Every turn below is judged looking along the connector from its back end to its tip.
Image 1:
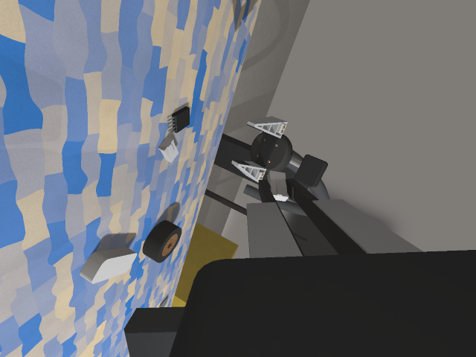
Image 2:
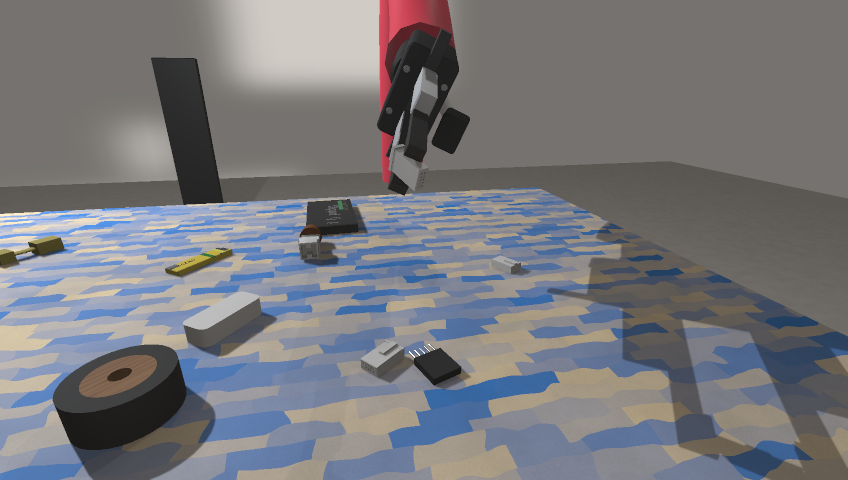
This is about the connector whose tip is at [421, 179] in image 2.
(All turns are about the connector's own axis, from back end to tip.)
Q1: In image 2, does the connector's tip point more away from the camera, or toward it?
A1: toward

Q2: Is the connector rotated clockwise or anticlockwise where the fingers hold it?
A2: clockwise

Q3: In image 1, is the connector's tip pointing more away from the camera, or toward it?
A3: away
